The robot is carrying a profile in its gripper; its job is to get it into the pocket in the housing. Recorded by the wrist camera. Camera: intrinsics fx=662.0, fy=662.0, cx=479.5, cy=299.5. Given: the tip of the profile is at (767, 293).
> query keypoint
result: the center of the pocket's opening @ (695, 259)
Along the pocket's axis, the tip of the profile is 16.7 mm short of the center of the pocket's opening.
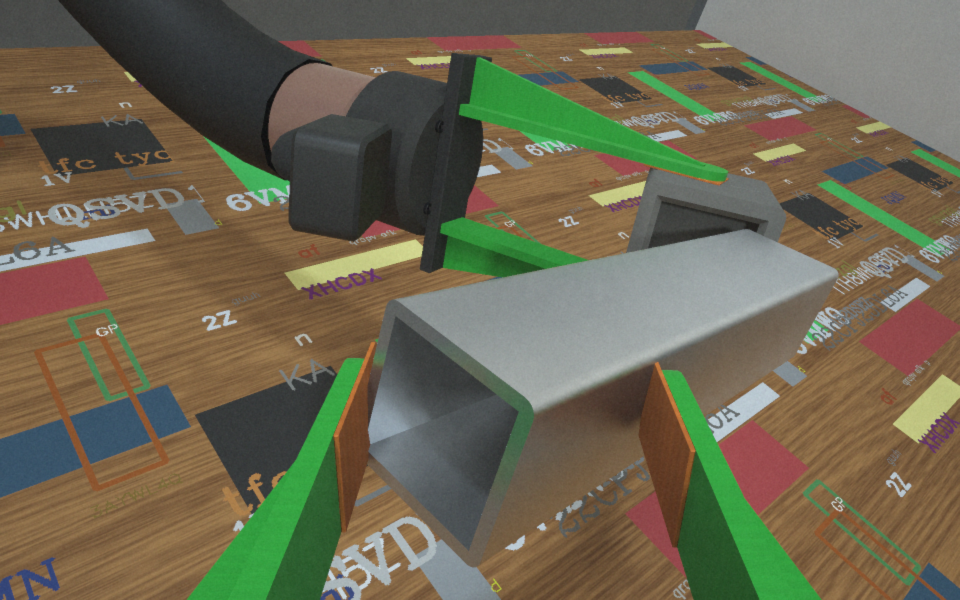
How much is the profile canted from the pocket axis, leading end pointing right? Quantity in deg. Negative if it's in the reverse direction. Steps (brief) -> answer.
Leading end at (767, 293)
50 mm back along its center line: (694, 323)
If it were straight, that would be at (791, 364)
The difference has a component of 87.1 px left
At about 4.51 px/mm, that's 87.1 / 4.51 = 19.3 mm
Its back end leans asin(19.3 / 50) = 23° that way, so its leading end points right
Answer: 23
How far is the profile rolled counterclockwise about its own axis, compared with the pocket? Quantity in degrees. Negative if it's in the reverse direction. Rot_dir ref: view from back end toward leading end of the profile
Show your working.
Across its leading end, its midline runs from (722, 270) to (815, 318)
Matched to the pocket, that would run from (720, 275) to (818, 313)
So it's rolled about 6° clockwise
Answer: -6
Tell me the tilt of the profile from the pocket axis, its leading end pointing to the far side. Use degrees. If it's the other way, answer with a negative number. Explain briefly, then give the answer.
Leading end at (767, 293)
50 mm back along its center line: (694, 323)
If it were straight, that would be at (791, 364)
The difference has a component of 46.1 px to the near side
At about 3.91 px/mm, that's 46.1 / 3.91 = 11.8 mm
Its back end leans asin(11.8 / 50) = 14° that way, so its leading end points to the far side
Answer: 14
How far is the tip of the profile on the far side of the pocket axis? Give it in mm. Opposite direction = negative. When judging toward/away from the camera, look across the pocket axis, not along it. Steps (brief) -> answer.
Leading end at (767, 293), pocket at (695, 259)
Gap along the axis ≈ 16.7 mm
Pushed straight in, it lands at (761, 276)
Its miss has a component of 29.5 px to the far side
Scale that way ≈ 2.95 px/mm
Offset = 29.5 / 2.95 = 10.0 mm
Answer: 10.0
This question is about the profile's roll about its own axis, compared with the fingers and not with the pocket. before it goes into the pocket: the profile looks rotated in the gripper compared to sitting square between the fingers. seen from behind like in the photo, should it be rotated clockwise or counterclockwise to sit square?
counterclockwise
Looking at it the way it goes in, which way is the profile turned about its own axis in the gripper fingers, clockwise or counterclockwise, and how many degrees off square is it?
18° clockwise
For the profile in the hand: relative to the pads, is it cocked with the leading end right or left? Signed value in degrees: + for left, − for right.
-40
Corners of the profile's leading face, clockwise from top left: (742, 226), (841, 271), (791, 361), (702, 312)
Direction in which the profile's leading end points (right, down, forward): [0.67, -0.15, 0.73]
